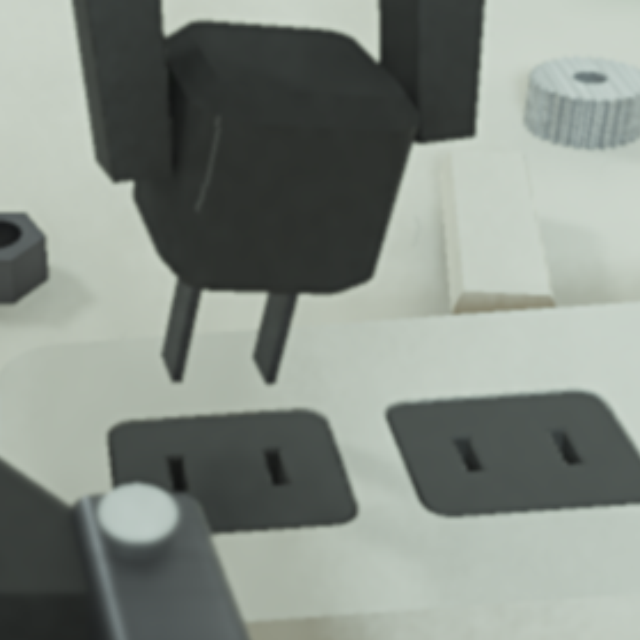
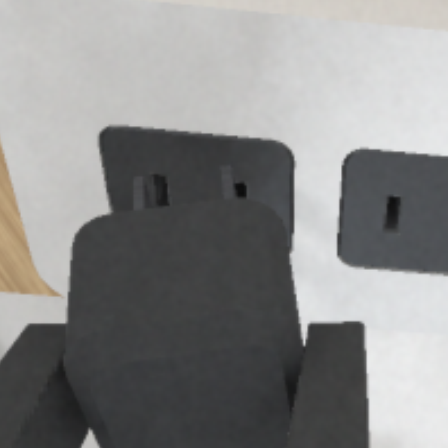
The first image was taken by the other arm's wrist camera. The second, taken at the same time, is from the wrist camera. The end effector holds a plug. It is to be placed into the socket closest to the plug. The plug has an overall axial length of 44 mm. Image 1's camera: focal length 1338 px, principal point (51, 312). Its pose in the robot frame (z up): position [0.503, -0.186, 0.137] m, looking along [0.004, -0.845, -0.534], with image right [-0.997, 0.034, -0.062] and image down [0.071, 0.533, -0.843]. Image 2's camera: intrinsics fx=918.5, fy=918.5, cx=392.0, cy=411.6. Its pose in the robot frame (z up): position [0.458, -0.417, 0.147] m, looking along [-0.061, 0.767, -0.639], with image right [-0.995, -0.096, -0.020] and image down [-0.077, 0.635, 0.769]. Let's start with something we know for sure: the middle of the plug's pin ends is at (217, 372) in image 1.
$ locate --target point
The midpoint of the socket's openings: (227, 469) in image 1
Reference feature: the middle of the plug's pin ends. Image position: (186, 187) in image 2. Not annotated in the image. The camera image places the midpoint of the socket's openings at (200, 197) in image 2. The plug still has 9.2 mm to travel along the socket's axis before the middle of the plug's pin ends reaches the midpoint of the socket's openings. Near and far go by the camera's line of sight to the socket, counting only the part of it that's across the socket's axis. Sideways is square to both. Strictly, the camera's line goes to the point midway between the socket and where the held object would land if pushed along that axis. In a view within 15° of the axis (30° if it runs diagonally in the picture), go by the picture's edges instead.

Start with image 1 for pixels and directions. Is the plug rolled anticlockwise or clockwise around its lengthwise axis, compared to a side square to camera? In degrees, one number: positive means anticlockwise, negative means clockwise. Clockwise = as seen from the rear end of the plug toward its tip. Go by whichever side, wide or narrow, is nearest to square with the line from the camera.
22
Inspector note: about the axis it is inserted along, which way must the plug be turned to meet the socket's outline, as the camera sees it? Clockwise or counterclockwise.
clockwise
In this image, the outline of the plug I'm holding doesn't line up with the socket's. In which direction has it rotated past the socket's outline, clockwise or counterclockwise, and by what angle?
Counterclockwise, 7°.
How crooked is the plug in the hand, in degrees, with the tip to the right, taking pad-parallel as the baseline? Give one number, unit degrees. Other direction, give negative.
-11
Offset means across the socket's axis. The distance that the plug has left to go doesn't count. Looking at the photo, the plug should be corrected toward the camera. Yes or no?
Yes
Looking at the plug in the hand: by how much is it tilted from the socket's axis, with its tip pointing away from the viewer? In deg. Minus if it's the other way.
-2
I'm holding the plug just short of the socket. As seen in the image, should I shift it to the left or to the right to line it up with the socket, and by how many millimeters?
To the right, 1 mm
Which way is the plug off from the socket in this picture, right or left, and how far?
Left, 1 mm
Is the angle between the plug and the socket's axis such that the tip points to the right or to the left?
Left
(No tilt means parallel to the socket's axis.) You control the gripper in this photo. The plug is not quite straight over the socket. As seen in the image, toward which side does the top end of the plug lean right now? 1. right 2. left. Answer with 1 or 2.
1
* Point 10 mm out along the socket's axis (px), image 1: (227, 407)
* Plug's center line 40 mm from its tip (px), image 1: (283, 88)
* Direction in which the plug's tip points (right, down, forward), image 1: [-0.13, 0.84, 0.52]
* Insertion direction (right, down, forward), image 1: [0.06, 0.84, 0.53]
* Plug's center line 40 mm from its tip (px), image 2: (196, 388)
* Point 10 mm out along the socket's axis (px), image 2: (190, 237)
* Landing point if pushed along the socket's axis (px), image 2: (196, 150)
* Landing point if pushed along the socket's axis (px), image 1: (217, 428)
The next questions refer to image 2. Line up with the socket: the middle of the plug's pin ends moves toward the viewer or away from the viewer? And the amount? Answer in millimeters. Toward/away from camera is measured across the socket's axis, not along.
Away, 9 mm
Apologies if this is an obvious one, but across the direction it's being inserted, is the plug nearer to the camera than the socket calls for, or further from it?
nearer
